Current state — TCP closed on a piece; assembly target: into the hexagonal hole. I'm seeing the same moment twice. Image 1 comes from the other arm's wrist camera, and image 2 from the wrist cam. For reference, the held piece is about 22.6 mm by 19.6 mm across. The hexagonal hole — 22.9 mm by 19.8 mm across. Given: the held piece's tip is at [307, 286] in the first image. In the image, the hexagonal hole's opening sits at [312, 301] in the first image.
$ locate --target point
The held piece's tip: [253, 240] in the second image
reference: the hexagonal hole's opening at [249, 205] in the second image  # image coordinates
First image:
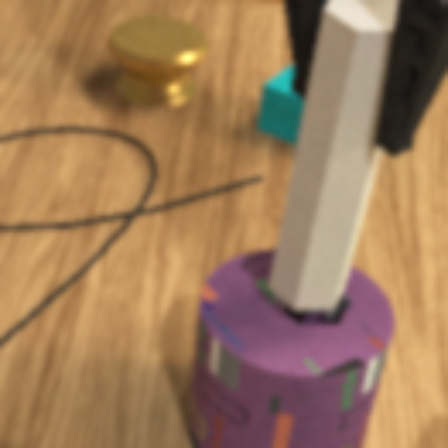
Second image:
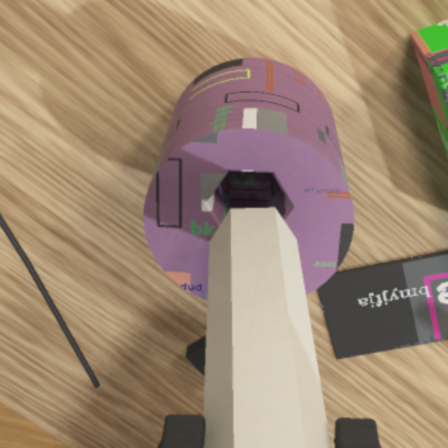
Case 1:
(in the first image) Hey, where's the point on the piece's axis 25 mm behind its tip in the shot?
[322, 218]
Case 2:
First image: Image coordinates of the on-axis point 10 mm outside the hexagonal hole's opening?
[317, 275]
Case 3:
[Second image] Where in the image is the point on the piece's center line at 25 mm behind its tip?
[257, 306]
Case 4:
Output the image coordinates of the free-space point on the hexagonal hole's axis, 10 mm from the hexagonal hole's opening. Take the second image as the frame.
[248, 226]
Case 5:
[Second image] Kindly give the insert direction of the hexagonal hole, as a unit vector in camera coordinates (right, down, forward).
[0.04, -0.37, 0.93]
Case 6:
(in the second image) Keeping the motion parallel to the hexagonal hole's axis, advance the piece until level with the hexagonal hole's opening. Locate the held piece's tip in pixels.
[253, 221]
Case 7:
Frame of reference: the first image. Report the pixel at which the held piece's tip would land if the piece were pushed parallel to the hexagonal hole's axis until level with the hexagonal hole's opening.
[302, 309]
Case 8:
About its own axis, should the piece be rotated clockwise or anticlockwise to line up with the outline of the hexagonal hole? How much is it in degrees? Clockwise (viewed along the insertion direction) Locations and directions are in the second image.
3° clockwise
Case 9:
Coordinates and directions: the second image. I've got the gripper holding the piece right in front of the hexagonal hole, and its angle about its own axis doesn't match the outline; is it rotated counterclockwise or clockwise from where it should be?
It's rotated 3° counterclockwise from where it should be.
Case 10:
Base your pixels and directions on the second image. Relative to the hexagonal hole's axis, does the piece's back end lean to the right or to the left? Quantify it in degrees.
3° right
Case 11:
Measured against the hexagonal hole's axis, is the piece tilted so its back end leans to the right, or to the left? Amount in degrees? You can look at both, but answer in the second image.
3° right
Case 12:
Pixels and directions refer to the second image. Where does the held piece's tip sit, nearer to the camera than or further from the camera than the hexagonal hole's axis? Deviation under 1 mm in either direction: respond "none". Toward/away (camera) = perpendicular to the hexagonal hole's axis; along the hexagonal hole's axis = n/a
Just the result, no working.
further
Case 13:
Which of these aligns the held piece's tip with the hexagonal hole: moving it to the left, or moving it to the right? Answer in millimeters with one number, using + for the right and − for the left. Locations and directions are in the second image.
-1.4
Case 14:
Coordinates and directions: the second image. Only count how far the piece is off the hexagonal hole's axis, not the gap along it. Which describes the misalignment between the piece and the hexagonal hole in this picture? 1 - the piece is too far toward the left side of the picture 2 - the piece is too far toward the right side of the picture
2
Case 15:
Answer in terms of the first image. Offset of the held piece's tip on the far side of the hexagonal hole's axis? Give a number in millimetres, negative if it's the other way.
-4.6
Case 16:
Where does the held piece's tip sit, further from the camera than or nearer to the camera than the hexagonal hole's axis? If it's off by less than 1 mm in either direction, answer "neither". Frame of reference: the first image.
nearer
